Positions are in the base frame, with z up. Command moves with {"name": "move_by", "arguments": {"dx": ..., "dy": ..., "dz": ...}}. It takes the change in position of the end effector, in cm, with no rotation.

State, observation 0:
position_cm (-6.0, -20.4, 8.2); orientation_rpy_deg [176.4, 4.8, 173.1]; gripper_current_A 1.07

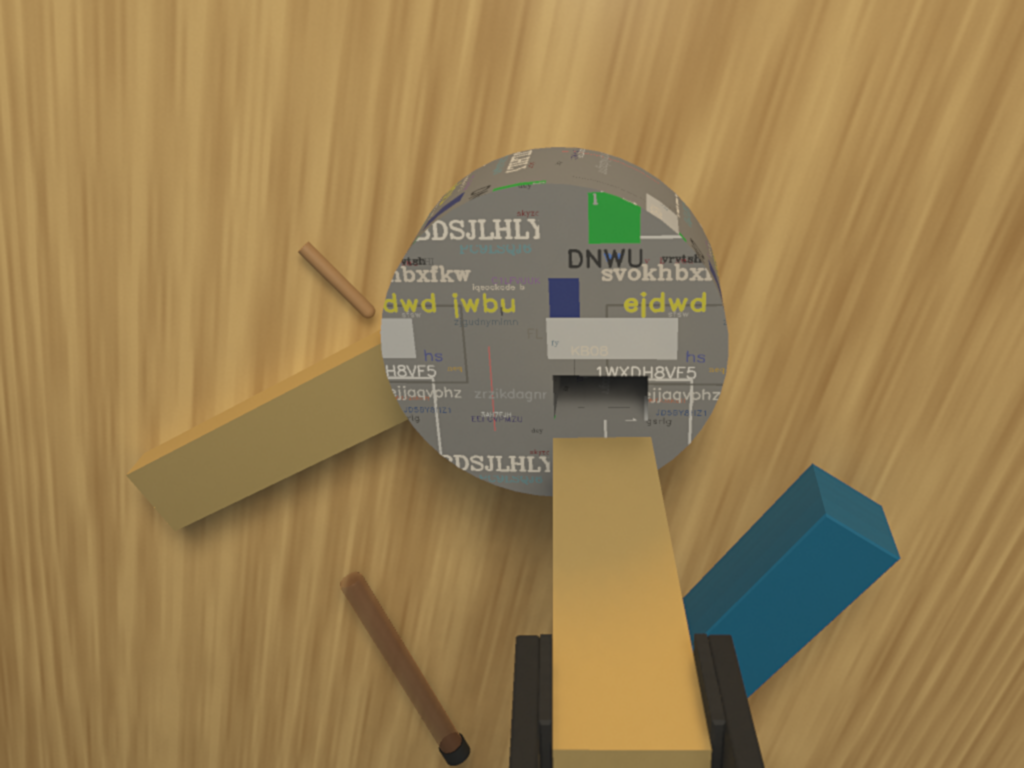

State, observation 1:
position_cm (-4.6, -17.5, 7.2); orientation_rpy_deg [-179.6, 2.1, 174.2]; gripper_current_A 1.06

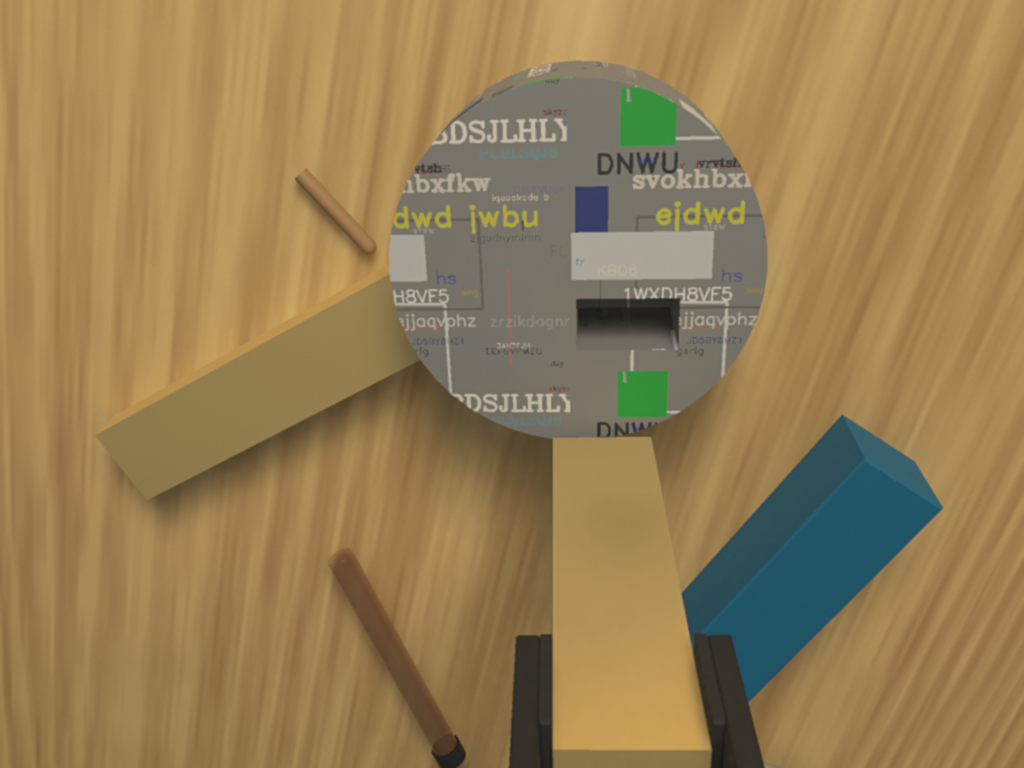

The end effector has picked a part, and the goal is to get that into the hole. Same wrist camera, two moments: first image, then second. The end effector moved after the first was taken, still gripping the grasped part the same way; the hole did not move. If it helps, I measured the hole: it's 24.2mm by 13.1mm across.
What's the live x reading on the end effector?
-4.6 cm
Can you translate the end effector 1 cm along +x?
{"name": "move_by", "arguments": {"dx": 1.0, "dy": 0.0, "dz": 0.0}}
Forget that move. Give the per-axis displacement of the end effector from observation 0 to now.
(1.4, 2.9, -1.0)
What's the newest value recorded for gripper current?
1.06 A
